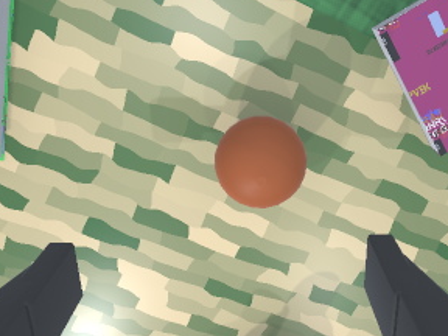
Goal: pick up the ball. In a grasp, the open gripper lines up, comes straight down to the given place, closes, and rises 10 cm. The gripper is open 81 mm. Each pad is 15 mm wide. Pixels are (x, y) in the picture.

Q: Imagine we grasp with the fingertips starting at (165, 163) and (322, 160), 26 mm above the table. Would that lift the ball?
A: Yes
